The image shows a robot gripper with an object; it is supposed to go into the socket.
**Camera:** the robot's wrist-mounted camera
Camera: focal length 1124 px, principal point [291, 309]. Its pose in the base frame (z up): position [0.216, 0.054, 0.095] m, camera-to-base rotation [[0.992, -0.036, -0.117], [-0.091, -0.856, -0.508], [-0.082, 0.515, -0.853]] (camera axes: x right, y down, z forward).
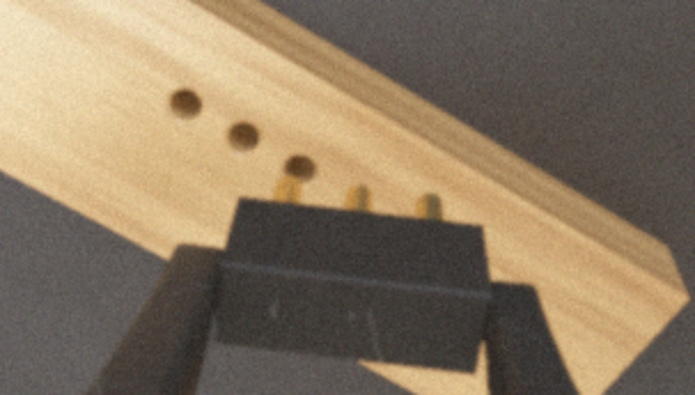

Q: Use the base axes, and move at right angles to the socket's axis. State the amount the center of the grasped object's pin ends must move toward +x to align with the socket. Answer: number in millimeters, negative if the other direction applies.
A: -14.3
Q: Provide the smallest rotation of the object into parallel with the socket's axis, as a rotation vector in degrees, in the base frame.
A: [0, 0, 0]
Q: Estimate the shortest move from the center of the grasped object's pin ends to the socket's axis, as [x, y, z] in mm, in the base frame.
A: [-14.3, 3.0, 0.0]
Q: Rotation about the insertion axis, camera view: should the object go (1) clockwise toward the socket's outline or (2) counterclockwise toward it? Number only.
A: 1
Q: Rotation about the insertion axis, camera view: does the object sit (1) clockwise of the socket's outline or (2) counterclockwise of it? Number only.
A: 2
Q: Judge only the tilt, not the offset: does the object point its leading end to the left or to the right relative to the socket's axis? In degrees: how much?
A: 0°
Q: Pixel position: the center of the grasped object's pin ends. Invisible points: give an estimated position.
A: [359, 196]
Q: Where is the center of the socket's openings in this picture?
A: [243, 139]
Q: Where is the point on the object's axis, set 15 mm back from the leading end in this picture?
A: [354, 260]
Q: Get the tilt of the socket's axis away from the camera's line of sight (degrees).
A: 24
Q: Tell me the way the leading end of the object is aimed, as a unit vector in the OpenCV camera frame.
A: [0.08, -0.52, 0.85]
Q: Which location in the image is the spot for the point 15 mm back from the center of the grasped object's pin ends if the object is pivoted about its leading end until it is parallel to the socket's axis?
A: [354, 260]
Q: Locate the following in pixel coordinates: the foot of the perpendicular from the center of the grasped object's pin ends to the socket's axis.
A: [231, 178]
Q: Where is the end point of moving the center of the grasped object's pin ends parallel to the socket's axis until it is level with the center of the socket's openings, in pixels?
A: [361, 156]
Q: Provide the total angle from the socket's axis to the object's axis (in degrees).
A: 0
